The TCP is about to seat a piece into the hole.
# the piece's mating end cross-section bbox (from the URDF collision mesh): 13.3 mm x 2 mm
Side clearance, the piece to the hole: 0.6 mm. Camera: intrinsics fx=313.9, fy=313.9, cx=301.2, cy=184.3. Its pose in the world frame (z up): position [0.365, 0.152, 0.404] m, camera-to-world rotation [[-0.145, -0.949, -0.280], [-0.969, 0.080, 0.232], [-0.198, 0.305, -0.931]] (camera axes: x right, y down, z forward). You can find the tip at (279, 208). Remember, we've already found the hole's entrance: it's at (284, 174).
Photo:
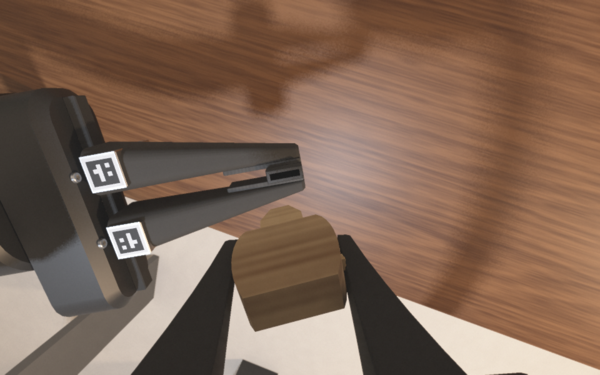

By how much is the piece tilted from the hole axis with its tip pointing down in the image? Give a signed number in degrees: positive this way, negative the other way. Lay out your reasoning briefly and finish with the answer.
Tip at (279, 208)
30 mm back along its center line: (288, 263)
If it were straight, that would be at (276, 251)
The difference has a component of 12.9 px down in the image
At about 3.58 px/mm, that's 12.9 / 3.58 = 3.6 mm
Its rear end leans asin(3.6 / 30) = 7° that way, so its tip points up in the image
So: -7

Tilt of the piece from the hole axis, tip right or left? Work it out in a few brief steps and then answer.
Tip at (279, 208)
30 mm back along its center line: (288, 263)
If it were straight, that would be at (276, 251)
The difference has a component of 11.8 px right
At about 4.02 px/mm, that's 11.8 / 4.02 = 2.9 mm
Its rear end leans asin(2.9 / 30) = 6° that way, so its tip points left
So: left

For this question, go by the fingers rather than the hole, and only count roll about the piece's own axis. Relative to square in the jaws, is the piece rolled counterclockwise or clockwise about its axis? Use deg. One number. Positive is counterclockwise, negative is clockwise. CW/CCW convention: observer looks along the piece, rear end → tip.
10

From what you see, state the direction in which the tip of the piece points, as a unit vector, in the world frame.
[0.14, 0.32, -0.94]

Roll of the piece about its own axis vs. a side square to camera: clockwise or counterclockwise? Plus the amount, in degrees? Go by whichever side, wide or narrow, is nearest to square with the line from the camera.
4° counterclockwise

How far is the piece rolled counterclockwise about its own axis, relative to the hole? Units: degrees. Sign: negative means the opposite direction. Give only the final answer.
2

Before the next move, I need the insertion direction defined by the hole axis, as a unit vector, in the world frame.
[0.01, 0.24, -0.97]

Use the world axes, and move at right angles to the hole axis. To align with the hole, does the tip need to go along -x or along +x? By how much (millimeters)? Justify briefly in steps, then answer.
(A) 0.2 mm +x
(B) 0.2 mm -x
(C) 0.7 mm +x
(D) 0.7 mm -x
Move right ≈ 1.4 mm, along [-0.15, -0.96, -0.24]
Move down in the image ≈ 0.5 mm, along [-0.99, 0.14, 0.03]
x: 1.4 × -0.15 + 0.5 × -0.99 = -0.7 mm
So: D

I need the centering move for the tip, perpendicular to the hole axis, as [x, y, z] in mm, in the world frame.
[-0.7, -1.3, -0.3]

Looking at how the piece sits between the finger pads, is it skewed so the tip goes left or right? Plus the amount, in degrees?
5° left

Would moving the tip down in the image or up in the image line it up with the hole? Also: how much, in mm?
0.5 mm down
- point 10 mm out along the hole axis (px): (284, 180)
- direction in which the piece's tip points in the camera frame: [-0.14, -0.40, 0.91]

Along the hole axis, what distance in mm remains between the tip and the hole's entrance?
Can't tell exactly when looking along the axis: roughly 33 to 49 mm. A side view would help.
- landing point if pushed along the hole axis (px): (281, 173)
